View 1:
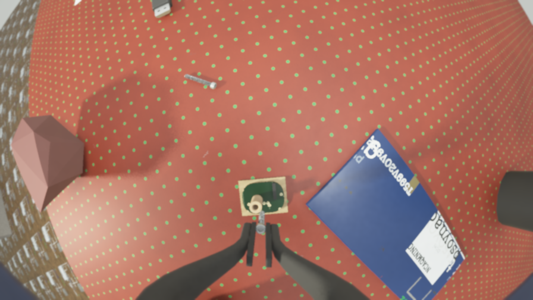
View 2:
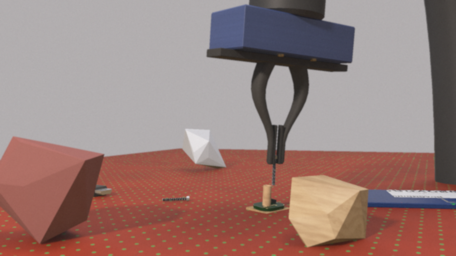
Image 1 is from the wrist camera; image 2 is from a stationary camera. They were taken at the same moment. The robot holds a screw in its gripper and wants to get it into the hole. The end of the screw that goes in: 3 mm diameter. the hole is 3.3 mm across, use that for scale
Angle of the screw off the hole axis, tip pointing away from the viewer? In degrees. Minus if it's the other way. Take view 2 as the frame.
-0.7
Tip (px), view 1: x=262, y=213
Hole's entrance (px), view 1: x=255, y=207
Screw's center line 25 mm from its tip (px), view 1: x=260, y=229
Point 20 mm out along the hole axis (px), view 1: x=253, y=219
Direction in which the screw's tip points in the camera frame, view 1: [0.01, 0.00, 1.00]
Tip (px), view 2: x=273, y=185
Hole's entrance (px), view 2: x=267, y=185
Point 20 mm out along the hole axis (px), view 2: x=268, y=161
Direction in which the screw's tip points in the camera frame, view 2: [-0.04, 1.00, 0.06]
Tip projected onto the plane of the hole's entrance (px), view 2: x=273, y=185
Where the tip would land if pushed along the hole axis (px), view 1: x=262, y=212
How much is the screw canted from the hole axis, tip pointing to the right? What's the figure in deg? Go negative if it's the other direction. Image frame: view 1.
-0.2
